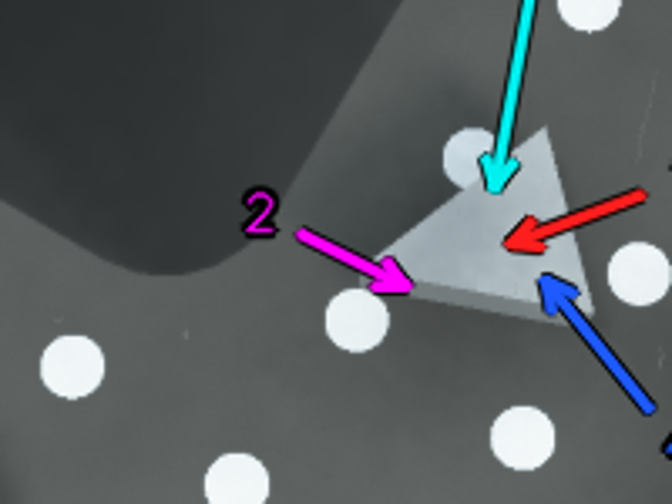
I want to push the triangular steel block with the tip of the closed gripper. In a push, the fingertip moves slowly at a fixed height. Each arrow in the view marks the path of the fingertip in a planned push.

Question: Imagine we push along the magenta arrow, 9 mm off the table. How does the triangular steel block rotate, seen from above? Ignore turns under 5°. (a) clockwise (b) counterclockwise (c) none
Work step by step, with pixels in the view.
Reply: The push goes from (301, 234) to (405, 286).
In the view, it goes mostly right.
The center of mass is at (496, 246).
The push's line passes below the center of mass.
Pushing right, below the center of mass, turns it counterclockwise.
Answer: b
